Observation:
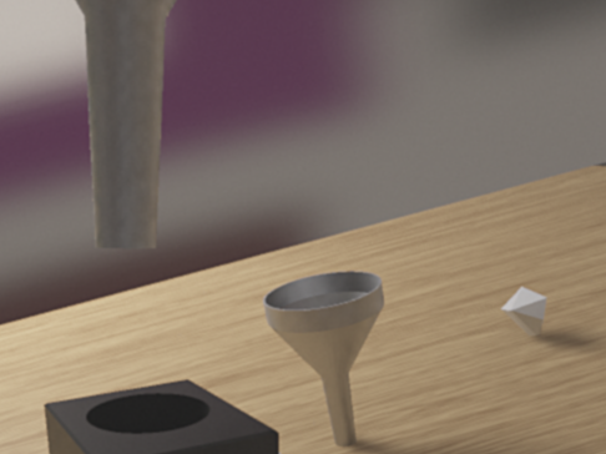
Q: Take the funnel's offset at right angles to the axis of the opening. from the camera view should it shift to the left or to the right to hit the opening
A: to the right
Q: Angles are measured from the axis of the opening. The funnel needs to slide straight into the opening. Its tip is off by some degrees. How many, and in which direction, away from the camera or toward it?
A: 4 degrees, toward the camera.
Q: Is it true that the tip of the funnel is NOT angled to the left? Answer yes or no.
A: no
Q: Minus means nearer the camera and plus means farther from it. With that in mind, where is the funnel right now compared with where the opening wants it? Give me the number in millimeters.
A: +13.8 mm
